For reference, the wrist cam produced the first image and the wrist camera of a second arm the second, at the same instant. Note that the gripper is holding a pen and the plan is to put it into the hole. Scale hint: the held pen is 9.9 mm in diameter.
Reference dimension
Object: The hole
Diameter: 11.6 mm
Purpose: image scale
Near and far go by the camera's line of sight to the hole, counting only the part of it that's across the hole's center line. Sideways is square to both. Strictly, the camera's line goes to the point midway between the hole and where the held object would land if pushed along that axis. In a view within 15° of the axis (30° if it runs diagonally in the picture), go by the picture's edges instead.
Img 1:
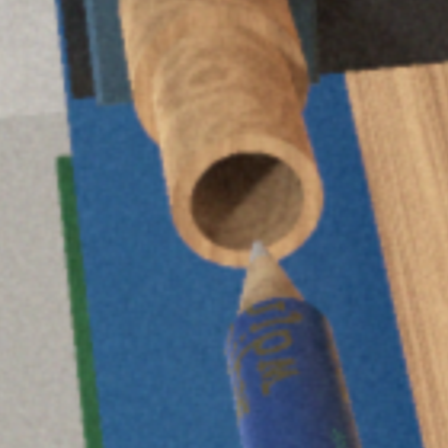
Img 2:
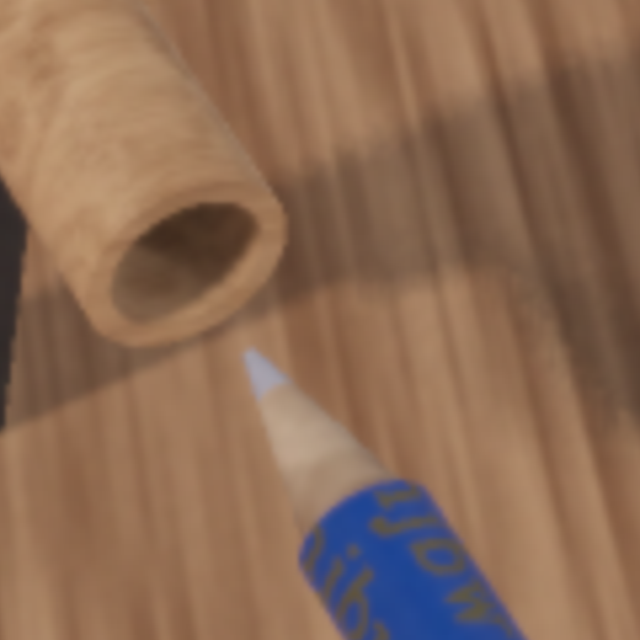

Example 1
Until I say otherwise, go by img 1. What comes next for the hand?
It's lined up and straight, so push it straight in.

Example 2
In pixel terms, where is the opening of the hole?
(247, 202)

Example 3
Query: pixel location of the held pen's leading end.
(258, 245)

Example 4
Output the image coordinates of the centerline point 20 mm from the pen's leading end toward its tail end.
(282, 358)

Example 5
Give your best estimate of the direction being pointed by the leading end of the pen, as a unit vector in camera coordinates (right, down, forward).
[-0.19, -0.53, 0.83]

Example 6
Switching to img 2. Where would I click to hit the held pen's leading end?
(250, 354)

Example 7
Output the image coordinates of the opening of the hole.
(186, 264)

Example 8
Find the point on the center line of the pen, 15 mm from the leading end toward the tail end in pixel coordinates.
(349, 508)

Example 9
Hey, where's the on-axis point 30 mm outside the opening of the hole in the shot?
(386, 572)

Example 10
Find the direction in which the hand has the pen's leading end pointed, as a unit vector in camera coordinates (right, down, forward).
[-0.38, -0.67, 0.64]

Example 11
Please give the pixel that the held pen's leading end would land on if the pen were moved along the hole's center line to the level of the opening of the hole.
(191, 263)

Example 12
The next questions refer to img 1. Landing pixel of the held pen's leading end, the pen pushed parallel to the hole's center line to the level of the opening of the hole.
(247, 199)
